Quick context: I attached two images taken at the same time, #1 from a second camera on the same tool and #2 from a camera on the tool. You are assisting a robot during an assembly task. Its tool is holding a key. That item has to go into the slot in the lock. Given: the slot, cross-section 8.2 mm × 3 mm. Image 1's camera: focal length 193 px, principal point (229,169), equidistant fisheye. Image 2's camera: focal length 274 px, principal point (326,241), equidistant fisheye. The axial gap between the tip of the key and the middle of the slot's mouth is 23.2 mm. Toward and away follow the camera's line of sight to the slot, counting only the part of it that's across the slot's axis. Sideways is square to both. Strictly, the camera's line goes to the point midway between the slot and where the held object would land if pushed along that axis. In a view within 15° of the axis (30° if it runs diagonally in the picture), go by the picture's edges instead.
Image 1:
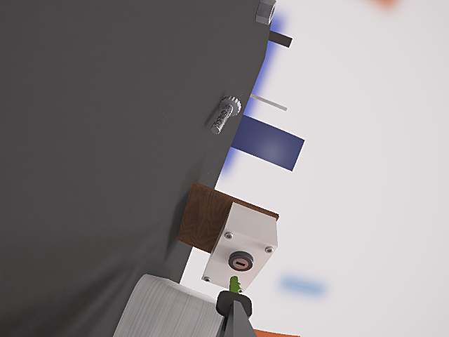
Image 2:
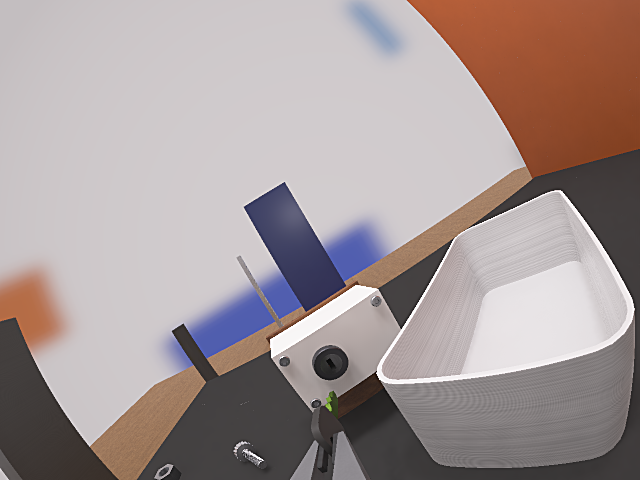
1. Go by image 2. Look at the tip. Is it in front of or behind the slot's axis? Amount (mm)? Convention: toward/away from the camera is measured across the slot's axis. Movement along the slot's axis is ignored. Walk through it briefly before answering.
Image 2: tip at (332,392), slot at (331,364)
Image 1: tip at (235,277), slot at (240,263)
Let g be the gap along the axis, d the offset away from image 2's camera, and s the offset to the right in image 2
s ≈ -8.0 mm
In image 2 it looks 13.2 mm out along the axis: 0.41 g + 0.91 d + 0.05 s = 13.2
In image 1 it looks 10.9 mm out along the axis: 0.74 g - 0.21 d + 0.64 s = 10.9
Solving: g = 23.0 mm, d = 4.6 mm
Answer: 4.6 mm behind
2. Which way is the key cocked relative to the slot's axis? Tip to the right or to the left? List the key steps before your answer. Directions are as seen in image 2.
Tip at (332,392)
30 mm back along its center line: (330,429)
If it were straight, that would be at (348,421)
The difference has a component of 20.7 px to the left
At about 2.31 px/mm, that's 20.7 / 2.31 = 9.0 mm
Its tail end leans asin(9.0 / 30) = 17° that way, so its tip points to the right
Answer: Right
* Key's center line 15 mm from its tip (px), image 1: (235,289)
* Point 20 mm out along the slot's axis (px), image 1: (237,281)
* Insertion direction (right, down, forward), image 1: [0.17, -0.32, 0.93]
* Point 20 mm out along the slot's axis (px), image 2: (340,376)
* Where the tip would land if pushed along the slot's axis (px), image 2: (323,376)
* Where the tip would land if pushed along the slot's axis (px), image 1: (239,256)
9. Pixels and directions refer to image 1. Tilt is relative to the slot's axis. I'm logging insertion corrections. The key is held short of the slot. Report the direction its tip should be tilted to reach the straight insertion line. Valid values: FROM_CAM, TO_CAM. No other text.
TO_CAM
